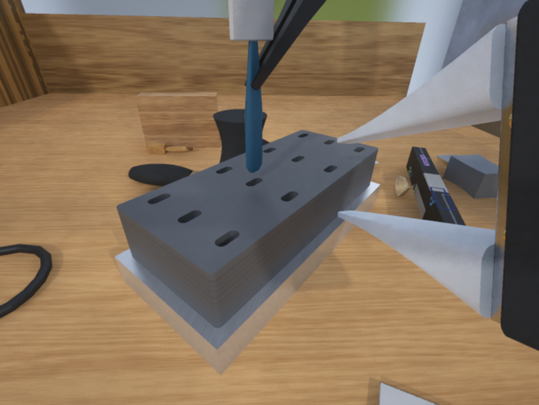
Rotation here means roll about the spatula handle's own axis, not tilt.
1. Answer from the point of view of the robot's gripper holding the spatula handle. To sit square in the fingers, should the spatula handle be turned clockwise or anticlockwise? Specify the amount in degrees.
Clockwise, 27°

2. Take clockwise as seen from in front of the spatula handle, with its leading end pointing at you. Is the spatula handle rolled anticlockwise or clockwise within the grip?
Clockwise

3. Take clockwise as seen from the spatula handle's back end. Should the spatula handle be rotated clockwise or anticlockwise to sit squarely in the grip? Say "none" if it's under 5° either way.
Clockwise
